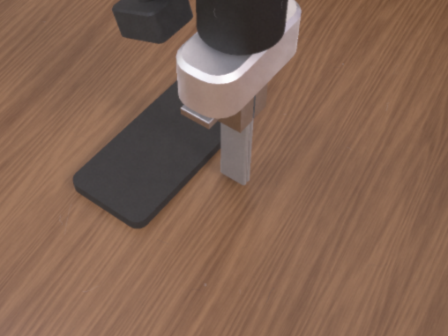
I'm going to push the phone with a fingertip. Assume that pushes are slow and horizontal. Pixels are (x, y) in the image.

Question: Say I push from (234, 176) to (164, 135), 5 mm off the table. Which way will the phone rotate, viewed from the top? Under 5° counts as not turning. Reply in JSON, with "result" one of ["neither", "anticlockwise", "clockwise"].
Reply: {"result": "anticlockwise"}
